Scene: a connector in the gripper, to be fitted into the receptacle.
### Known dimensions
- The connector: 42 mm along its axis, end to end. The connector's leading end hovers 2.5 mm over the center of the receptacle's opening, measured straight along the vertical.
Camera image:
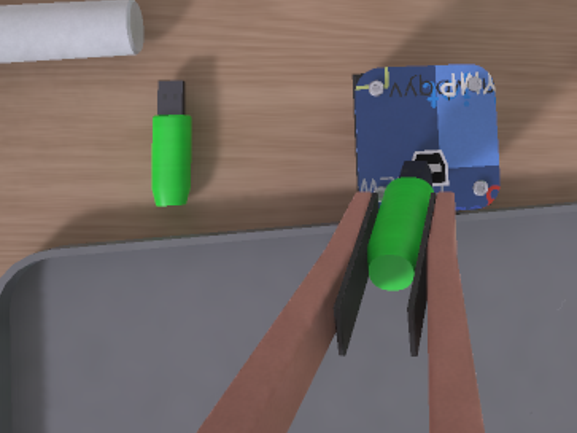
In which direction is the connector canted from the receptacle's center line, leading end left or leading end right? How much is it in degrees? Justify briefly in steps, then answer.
Leading end at (416, 172)
30 mm back along its center line: (399, 239)
If it were straight, that would be at (426, 176)
The difference has a component of 25.2 px left
At about 4.53 px/mm, that's 25.2 / 4.53 = 5.6 mm
Its tail end leans asin(5.6 / 30) = 11° that way, so its leading end points right
Answer: right, 11°

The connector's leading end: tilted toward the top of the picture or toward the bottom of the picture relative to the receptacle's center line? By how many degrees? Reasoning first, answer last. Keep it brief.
Leading end at (416, 172)
30 mm back along its center line: (399, 239)
If it were straight, that would be at (426, 176)
The difference has a component of 63.5 px toward the bottom of the picture
At about 4.58 px/mm, that's 63.5 / 4.58 = 13.9 mm
Its tail end leans asin(13.9 / 30) = 28° that way, so its leading end points toward the top of the picture
Answer: up, 28°

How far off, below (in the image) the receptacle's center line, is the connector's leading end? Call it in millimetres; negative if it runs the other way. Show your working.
Leading end at (416, 172), receptacle at (428, 168)
Gap along the axis ≈ 2.5 mm
Pushed straight in, it lands at (415, 172)
Its miss has a component of 4.0 px toward the bottom of the picture
Scale that way ≈ 3.86 px/mm
Offset = 4.0 / 3.86 = 1.0 mm
Answer: 1.0

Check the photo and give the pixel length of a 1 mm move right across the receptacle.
3.8
